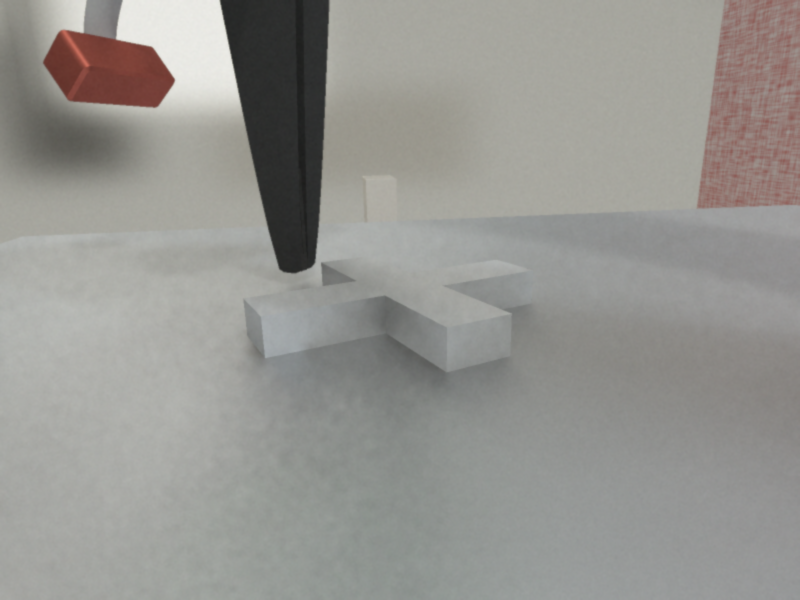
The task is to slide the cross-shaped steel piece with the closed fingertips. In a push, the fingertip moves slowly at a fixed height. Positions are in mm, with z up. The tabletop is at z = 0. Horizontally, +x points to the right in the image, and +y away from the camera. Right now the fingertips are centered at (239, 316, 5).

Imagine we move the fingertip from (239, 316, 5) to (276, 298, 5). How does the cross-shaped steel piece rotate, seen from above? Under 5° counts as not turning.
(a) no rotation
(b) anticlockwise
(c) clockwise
c
